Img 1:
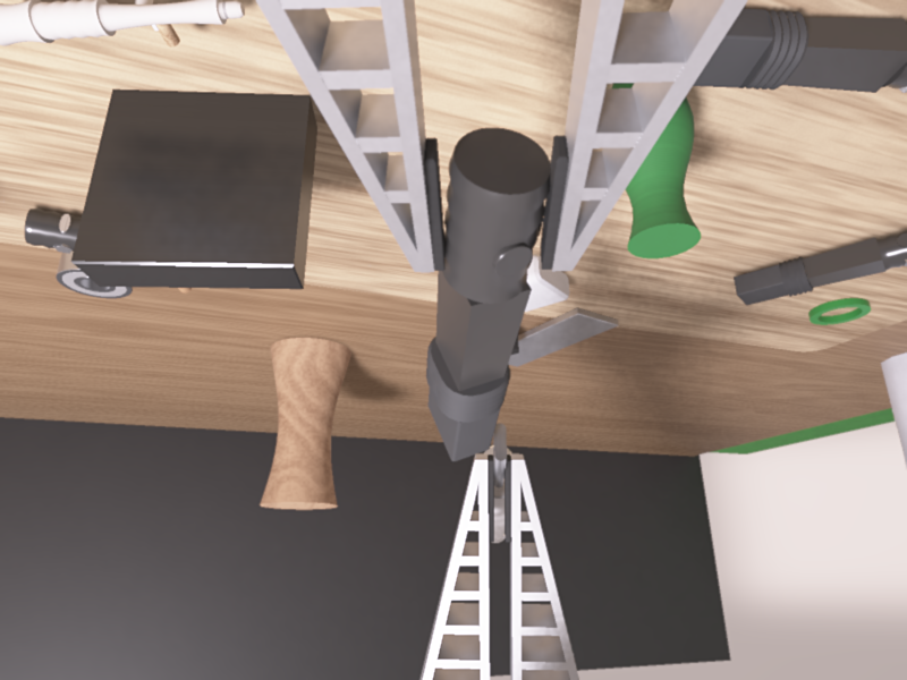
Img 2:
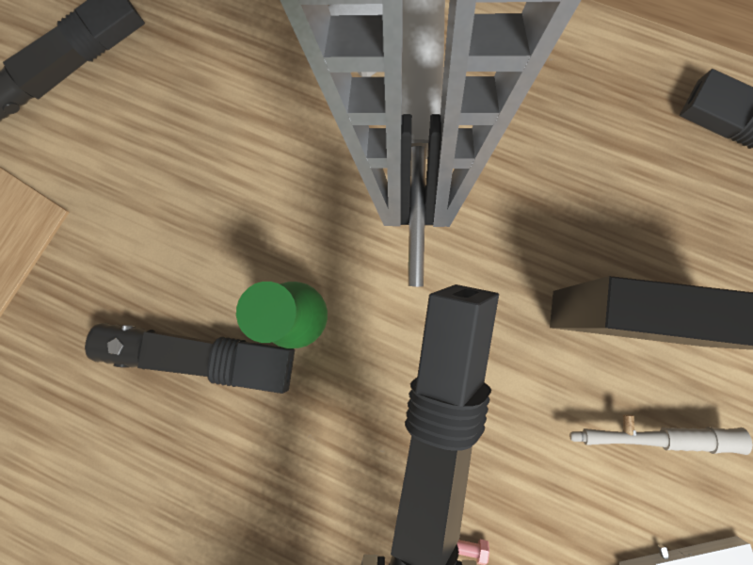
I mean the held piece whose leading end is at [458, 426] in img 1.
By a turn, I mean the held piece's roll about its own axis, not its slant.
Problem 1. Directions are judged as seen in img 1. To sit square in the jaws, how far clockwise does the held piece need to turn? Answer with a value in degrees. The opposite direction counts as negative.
23
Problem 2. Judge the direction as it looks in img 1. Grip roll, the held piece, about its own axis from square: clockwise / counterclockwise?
counterclockwise
